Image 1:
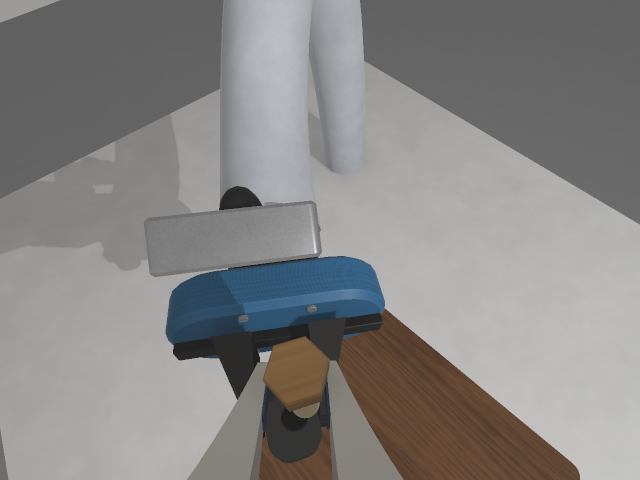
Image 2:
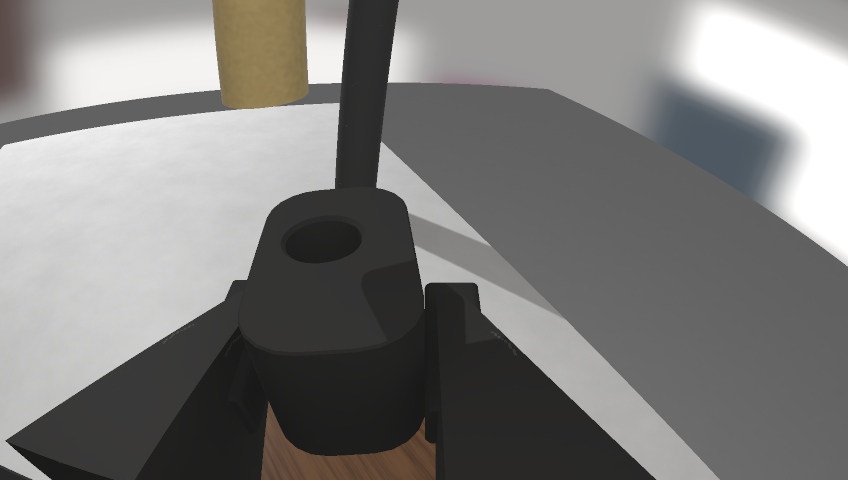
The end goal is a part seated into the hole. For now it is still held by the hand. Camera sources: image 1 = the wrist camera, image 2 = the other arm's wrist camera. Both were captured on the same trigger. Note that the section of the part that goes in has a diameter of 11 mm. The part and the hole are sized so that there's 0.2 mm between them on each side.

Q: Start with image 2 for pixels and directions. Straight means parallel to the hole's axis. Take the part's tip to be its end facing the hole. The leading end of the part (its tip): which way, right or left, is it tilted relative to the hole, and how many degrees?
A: Left, 3°
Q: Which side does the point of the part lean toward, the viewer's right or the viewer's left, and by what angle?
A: The viewer's left, 3°
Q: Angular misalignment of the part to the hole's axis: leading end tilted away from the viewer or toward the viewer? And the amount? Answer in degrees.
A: Away, 1°
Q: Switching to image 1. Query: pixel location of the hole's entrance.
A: [294, 415]
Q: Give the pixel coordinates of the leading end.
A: [305, 402]
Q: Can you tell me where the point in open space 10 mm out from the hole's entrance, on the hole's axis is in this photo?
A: [293, 411]
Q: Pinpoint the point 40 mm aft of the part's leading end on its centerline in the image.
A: [298, 376]
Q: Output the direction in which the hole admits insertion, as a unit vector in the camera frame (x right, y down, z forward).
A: [-0.04, 0.57, 0.82]
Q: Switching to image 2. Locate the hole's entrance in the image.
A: [322, 237]
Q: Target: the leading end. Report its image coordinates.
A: [265, 95]
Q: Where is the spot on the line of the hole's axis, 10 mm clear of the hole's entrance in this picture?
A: [313, 174]
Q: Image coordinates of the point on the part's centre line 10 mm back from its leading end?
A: [259, 16]
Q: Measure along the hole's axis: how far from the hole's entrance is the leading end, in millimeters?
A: 22 mm
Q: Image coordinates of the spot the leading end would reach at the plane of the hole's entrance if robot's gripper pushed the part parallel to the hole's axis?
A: [290, 240]
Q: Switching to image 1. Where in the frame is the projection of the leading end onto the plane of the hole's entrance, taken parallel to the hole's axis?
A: [305, 411]
